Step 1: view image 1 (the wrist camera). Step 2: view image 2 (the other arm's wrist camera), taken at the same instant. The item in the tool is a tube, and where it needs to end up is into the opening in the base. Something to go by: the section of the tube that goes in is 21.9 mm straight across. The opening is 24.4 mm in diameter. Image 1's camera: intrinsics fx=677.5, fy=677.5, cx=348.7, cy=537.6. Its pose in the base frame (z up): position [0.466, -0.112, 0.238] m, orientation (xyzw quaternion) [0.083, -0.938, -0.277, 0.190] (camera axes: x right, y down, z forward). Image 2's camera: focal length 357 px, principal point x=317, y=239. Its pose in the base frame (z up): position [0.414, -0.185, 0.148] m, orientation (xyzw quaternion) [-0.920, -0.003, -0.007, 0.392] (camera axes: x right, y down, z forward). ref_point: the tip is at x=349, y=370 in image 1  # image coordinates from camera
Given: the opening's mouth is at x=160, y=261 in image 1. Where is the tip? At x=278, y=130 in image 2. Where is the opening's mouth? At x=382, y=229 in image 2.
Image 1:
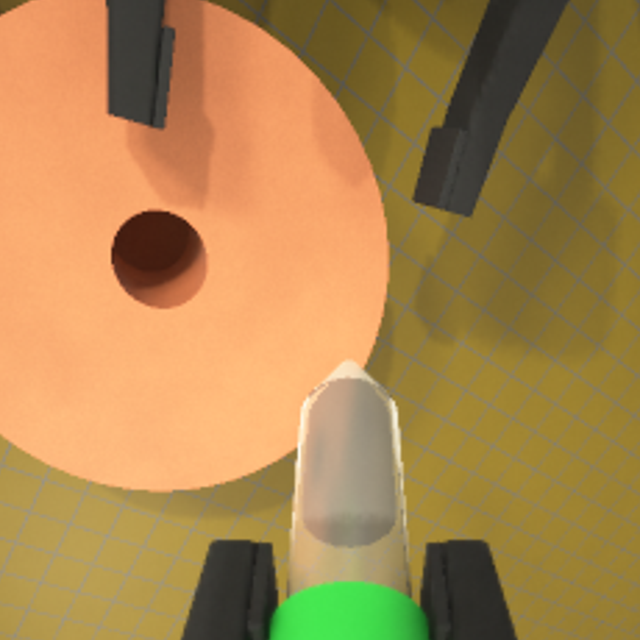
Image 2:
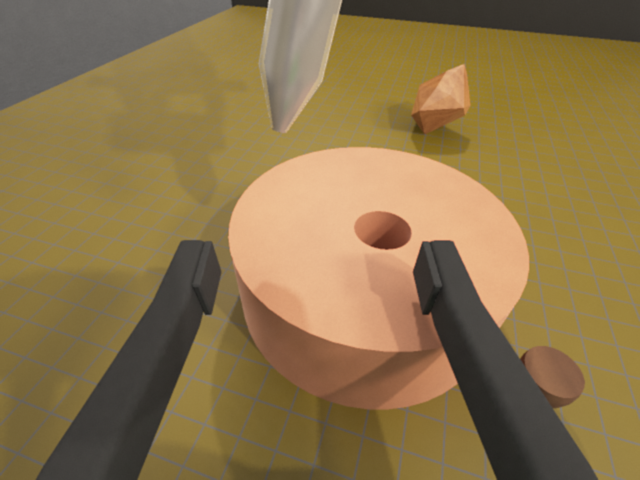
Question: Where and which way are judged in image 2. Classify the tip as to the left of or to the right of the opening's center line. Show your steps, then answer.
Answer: Tip at x=278, y=130, opening at x=382, y=229
Gap along the axis ≈ 40.5 mm
Pushed straight in, it lands at x=284, y=216
Its miss has a component of 99.0 px to the left
Scale that way ≈ 2.31 px/mm
Offset = 99.0 / 2.31 = 42.9 mm
Answer: Left
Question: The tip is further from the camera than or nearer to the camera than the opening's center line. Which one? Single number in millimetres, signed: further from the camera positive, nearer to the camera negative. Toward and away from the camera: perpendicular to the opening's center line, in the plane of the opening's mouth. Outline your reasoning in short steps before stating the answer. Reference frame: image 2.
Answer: Image 2: tip at x=278, y=130, opening at x=382, y=229
Image 1: tip at x=349, y=370, opening at x=160, y=261
Let g be the gap along the axis, d the offset away from image 2's camera, and s the offset to the right in image 2
s ≈ -42.8 mm
In image 2 it looks 28.4 mm out along the axis: 0.75 g + 0.65 d + 0.12 s = 28.4
In image 1 it looks 36.4 mm out along the axis: 0.23 g + 0.81 d - 0.54 s = 36.4
Solving: g = 40.5 mm, d = 4.9 mm
Answer: +4.9
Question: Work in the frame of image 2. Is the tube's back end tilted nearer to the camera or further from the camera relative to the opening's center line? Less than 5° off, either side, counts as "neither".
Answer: Further
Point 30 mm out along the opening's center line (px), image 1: x=173, y=292
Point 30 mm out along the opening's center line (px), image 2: x=394, y=168
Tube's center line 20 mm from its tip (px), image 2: x=291, y=71
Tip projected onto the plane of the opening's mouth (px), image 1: x=306, y=320
